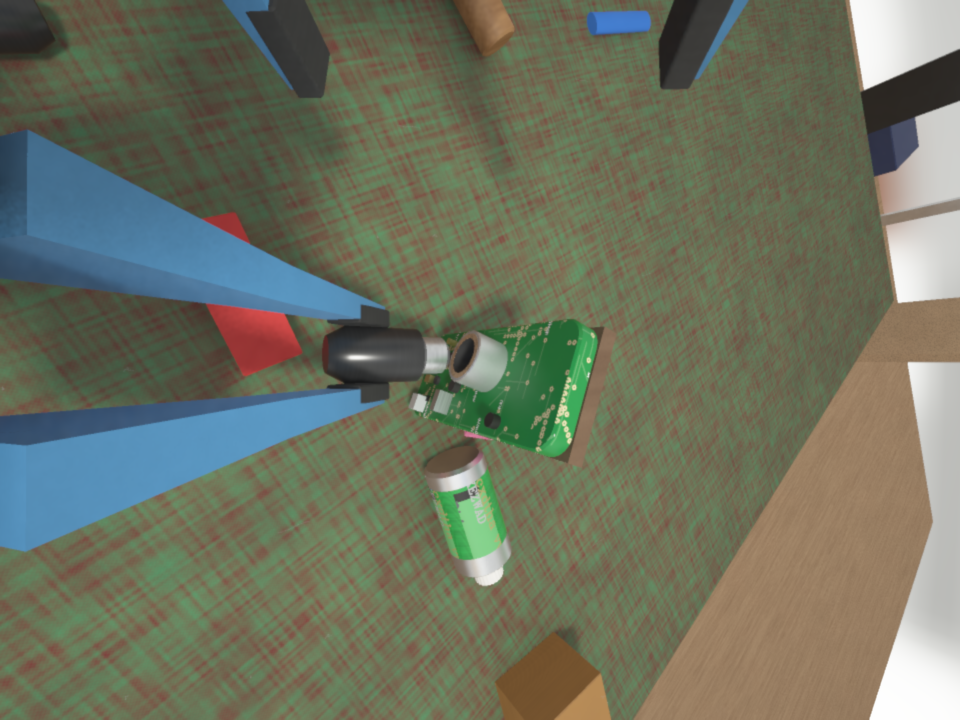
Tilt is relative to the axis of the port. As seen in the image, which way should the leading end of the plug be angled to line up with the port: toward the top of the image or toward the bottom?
bottom
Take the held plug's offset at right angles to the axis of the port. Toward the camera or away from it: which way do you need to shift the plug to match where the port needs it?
Toward
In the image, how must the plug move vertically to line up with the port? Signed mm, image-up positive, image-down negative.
+3.4 mm
